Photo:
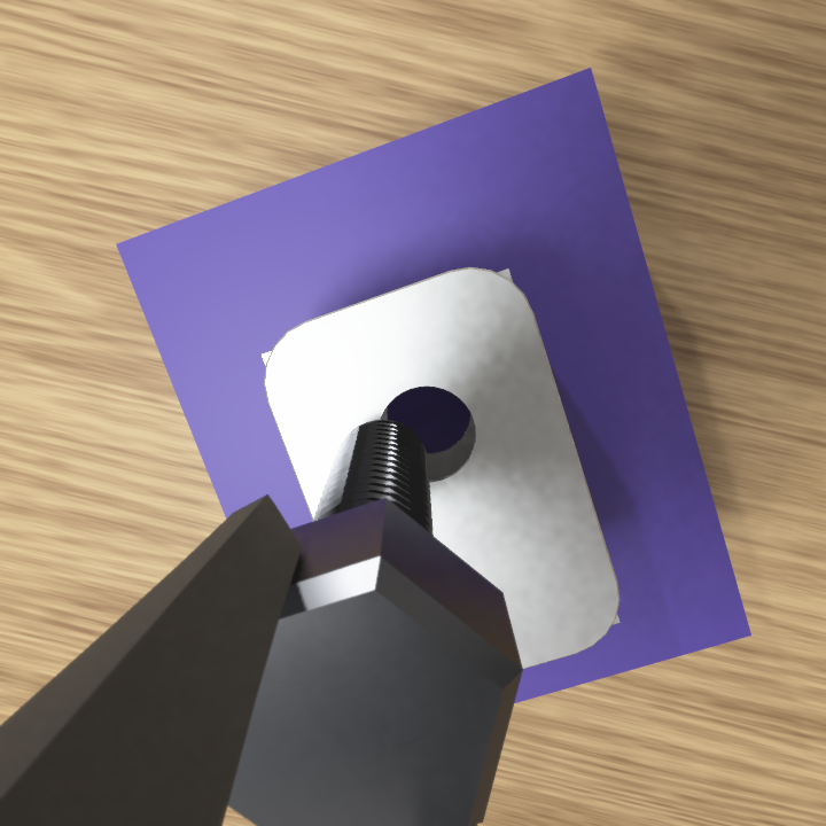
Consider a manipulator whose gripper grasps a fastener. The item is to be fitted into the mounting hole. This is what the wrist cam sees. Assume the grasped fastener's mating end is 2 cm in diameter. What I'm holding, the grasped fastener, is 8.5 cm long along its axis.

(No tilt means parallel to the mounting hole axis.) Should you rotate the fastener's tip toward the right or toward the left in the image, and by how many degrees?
Toward the right, 2°

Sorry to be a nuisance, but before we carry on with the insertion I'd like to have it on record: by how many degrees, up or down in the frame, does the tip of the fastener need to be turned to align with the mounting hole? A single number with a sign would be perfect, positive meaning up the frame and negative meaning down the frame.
-4°

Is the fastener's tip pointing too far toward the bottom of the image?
No

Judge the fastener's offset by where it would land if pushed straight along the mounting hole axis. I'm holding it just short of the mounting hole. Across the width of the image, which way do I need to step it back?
To the right.

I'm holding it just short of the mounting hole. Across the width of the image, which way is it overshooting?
To the left.

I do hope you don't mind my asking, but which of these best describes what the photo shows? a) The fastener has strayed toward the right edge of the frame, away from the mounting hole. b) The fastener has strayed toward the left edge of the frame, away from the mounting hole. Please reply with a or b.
b

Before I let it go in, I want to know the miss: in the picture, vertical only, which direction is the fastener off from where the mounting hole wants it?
Down

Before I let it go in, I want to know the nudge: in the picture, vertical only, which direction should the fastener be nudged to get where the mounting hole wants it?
Up

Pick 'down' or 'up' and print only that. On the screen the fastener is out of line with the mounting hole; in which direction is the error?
down
